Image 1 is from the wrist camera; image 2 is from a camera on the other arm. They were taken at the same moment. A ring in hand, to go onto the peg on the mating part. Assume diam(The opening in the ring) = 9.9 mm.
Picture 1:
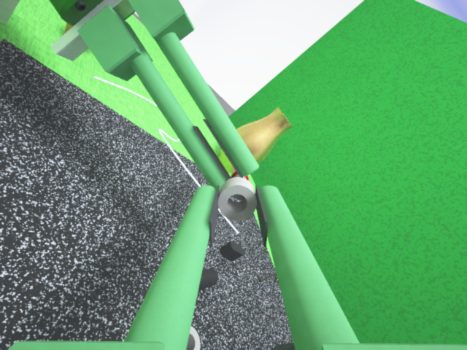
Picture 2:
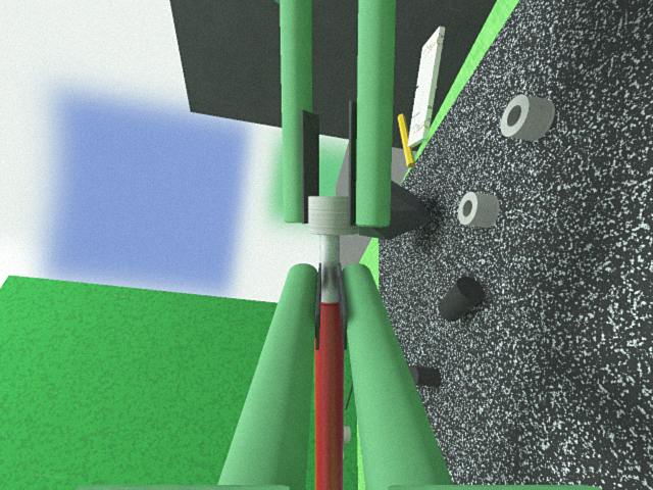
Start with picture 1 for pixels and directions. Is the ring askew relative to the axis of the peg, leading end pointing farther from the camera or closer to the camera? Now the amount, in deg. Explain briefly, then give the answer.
If it were straight, the ring would be seen about 20° from end-on
It's seen about 21° from end-on
Its back end leans 21 - 20 = 1° farther from the camera, so its leading end points closer to the camera
=> Closer, 1°
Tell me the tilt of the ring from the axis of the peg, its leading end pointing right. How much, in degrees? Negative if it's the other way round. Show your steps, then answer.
Leading end at x=237, y=193
10 mm back along its center line: x=237, y=200
If it were straight, that would be at x=237, y=200
The difference has a component of 0.1 px left
At about 1.97 px/mm, that's 0.1 / 1.97 = 0.1 mm
Its back end leans asin(0.1 / 10) = 1° that way, so its leading end points right
=> 1
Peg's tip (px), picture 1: x=240, y=193
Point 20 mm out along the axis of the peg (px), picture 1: x=241, y=208
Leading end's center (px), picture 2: x=333, y=232
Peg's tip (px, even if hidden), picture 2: x=329, y=233
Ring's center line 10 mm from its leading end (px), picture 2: x=334, y=206
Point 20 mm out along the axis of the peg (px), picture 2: x=329, y=180
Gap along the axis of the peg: 0.2 mm
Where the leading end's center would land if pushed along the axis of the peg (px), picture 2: x=333, y=233
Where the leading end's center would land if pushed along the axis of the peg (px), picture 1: x=237, y=193
